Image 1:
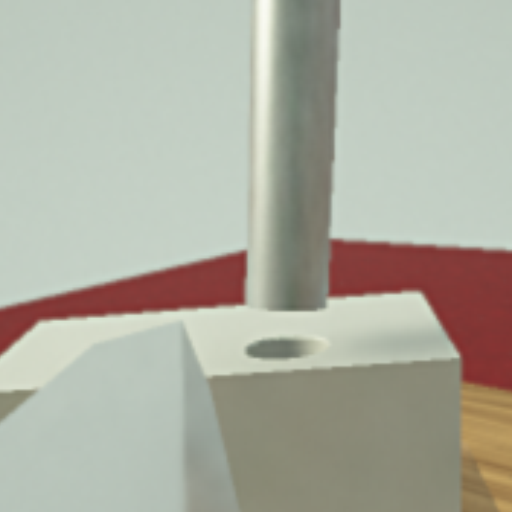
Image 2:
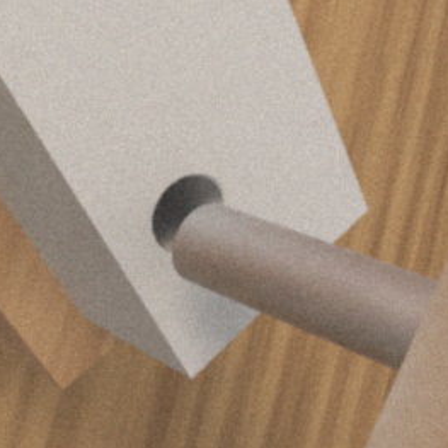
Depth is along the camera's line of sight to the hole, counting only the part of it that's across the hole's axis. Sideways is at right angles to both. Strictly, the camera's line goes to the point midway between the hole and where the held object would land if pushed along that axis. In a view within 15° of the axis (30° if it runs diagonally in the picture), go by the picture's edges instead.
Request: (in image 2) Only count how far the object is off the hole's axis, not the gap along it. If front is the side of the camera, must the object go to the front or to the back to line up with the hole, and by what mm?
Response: To the back, 1 mm.

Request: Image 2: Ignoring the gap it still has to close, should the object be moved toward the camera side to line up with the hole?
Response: No

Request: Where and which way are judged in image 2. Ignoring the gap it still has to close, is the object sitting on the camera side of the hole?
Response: Yes

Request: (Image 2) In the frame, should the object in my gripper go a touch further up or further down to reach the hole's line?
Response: up

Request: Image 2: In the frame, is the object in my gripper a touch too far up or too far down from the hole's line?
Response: down

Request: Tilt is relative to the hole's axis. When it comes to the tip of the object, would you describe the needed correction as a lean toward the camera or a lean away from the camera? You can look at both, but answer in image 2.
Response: Away

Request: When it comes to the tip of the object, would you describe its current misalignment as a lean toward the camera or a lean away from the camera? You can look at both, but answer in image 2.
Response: Toward

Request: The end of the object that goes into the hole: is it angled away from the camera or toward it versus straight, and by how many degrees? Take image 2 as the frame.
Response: Toward the camera, 7°
